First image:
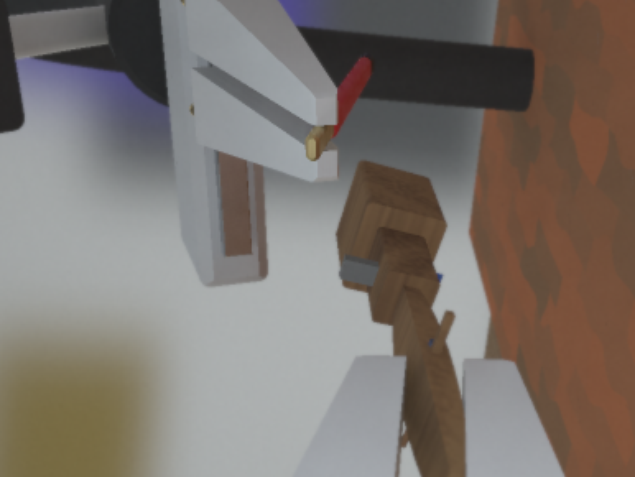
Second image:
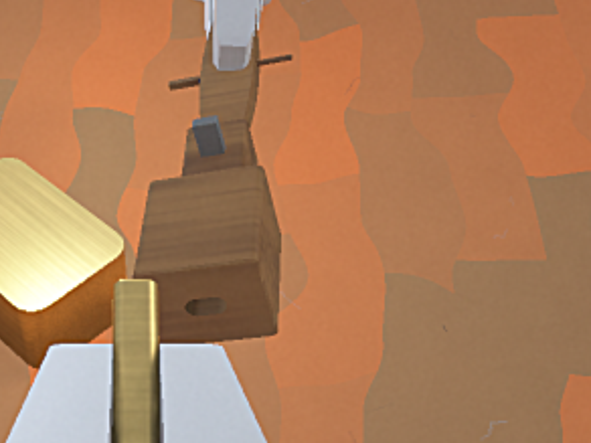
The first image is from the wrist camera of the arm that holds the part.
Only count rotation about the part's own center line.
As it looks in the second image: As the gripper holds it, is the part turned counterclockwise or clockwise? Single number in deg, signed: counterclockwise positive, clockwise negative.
18

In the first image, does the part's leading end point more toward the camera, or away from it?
Away

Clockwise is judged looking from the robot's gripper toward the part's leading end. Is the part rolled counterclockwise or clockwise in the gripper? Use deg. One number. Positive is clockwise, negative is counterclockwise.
18
